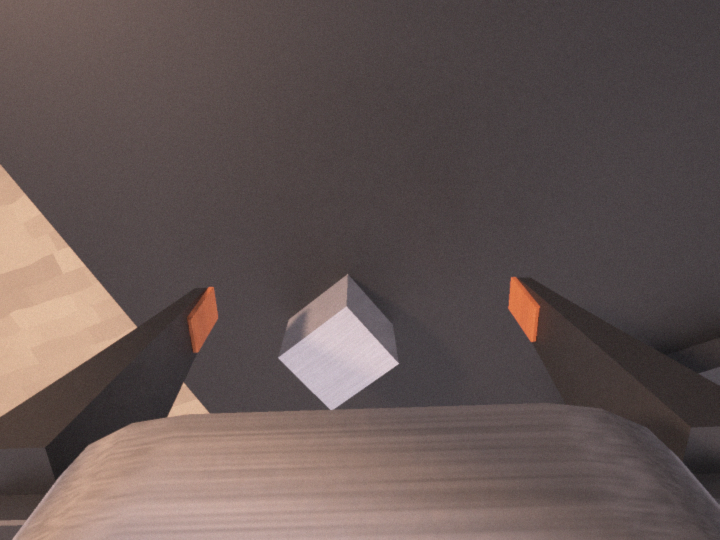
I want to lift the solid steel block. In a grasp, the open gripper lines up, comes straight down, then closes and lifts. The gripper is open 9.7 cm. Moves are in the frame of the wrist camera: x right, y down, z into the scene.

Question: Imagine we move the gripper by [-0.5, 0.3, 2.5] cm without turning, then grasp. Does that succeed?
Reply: No

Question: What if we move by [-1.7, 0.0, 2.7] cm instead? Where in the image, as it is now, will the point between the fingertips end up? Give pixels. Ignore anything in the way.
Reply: [318, 293]

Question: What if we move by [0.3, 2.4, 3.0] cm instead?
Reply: [368, 355]
